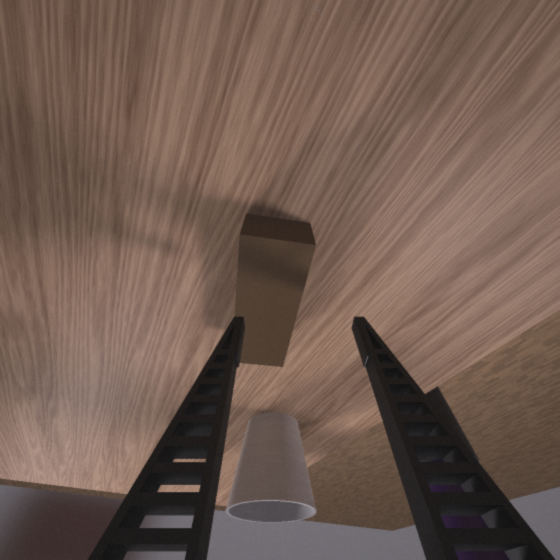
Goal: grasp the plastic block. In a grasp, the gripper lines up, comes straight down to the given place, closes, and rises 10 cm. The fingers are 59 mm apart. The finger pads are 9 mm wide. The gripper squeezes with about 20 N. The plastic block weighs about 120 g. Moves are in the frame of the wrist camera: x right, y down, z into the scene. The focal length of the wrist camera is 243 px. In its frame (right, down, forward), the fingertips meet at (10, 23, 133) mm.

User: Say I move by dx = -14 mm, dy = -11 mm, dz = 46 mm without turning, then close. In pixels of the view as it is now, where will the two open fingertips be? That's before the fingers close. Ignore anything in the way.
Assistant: (234, 296) and (314, 296)

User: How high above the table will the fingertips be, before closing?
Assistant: 7 mm

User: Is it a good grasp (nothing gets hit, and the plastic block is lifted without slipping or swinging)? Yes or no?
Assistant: Yes

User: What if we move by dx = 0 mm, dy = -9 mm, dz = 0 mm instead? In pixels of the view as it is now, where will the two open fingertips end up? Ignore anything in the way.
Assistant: (244, 305) and (352, 305)

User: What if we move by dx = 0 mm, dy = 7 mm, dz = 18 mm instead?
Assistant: (248, 328) and (343, 328)
